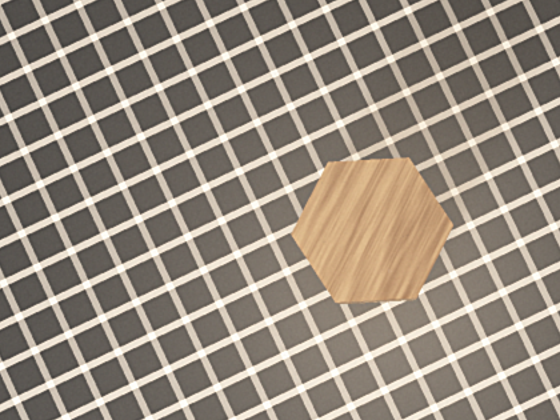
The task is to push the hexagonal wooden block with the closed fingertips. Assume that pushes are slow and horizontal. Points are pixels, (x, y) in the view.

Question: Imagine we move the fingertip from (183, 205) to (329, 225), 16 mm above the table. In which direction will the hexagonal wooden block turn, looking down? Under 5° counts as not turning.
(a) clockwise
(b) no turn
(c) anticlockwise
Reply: b
